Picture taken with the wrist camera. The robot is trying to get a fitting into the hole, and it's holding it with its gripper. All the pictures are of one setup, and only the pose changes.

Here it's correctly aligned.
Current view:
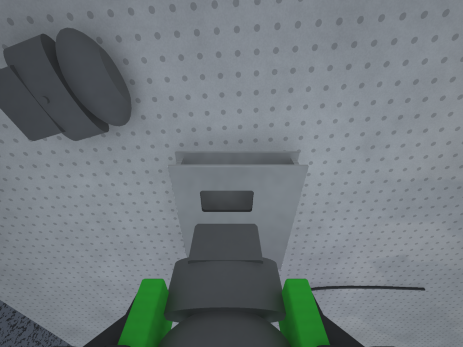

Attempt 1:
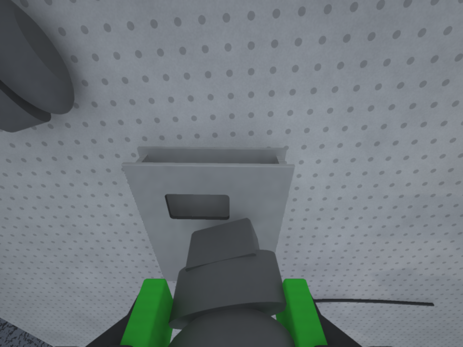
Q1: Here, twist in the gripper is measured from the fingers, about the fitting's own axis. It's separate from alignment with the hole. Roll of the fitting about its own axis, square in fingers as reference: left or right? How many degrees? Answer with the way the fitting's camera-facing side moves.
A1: 19.0 degrees left

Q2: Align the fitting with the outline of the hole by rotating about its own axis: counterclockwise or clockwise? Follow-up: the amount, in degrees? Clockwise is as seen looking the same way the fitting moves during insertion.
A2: 19.0 degrees clockwise

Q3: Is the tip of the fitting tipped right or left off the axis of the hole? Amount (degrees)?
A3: 2.3 degrees left

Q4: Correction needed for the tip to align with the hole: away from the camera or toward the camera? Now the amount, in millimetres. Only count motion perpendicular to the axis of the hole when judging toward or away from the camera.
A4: 8.9 mm toward

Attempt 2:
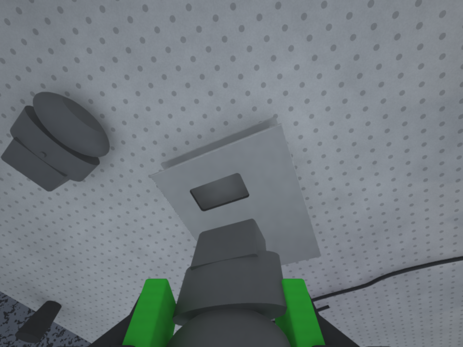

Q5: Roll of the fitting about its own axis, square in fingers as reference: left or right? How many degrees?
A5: 24.5 degrees left

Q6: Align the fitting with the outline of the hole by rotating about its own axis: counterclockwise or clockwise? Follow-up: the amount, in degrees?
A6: 1.1 degrees clockwise

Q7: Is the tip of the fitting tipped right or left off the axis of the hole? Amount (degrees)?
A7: 2.3 degrees right

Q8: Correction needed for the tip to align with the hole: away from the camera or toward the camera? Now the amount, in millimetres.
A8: 10.3 mm toward

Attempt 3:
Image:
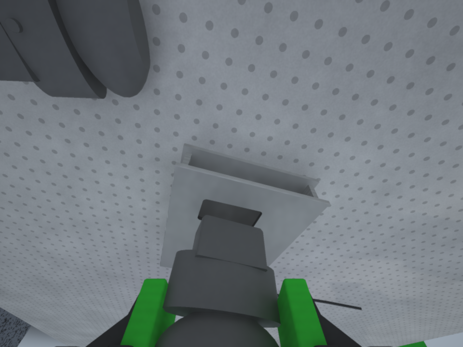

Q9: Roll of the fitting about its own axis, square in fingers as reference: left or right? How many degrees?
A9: 20.2 degrees right

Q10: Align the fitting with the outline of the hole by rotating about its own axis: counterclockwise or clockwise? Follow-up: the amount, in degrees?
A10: 3.2 degrees counterclockwise

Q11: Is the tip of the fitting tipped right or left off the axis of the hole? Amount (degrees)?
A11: 0.4 degrees right

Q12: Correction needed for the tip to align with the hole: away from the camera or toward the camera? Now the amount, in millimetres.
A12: 0.5 mm away

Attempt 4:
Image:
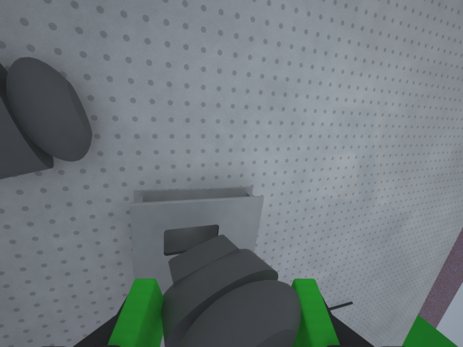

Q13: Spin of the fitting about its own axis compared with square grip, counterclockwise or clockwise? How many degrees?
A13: 16.4 degrees counterclockwise

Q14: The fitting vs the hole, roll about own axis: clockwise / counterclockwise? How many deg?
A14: 16.7 degrees counterclockwise

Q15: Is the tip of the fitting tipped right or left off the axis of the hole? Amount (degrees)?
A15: 7.5 degrees left

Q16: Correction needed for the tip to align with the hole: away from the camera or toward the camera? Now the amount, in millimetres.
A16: 0.4 mm toward

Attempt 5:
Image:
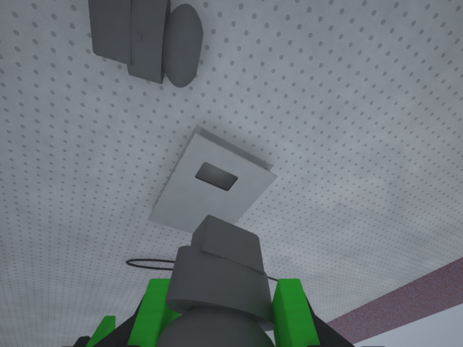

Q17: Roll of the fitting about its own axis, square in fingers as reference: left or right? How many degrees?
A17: 31.8 degrees right

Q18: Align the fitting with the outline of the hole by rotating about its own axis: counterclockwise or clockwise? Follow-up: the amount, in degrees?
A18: 0.0 degrees

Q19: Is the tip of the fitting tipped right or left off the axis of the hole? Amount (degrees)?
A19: 3.7 degrees right

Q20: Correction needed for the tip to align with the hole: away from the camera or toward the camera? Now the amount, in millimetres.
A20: 11.5 mm away

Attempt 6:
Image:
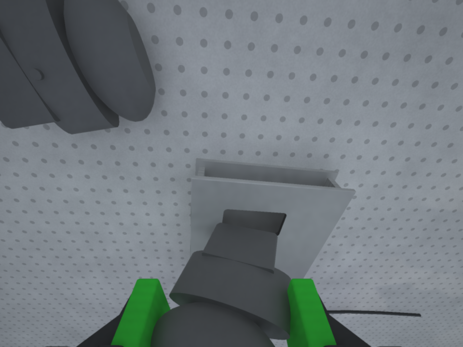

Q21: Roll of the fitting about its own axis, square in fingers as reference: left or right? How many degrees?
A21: 2.4 degrees left

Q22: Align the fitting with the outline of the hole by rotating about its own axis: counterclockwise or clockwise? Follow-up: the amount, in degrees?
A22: 9.9 degrees clockwise

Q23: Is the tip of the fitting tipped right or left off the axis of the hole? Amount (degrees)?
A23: 18.2 degrees right

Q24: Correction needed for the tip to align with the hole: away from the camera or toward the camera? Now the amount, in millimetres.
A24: 4.5 mm toward

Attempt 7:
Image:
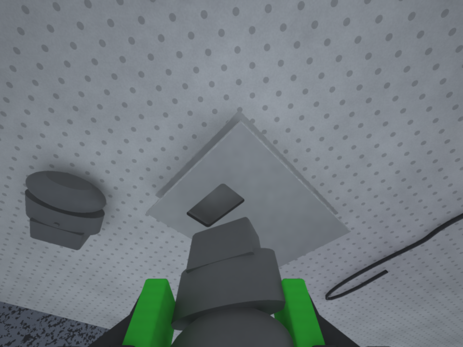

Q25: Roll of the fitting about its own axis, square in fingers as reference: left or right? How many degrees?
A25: 24.3 degrees left

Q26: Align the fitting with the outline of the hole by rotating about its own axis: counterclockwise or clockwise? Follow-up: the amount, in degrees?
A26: 21.2 degrees counterclockwise

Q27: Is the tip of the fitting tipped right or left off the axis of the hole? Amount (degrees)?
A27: 0.5 degrees left

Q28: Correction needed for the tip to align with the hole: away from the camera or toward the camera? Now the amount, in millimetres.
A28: 3.6 mm toward
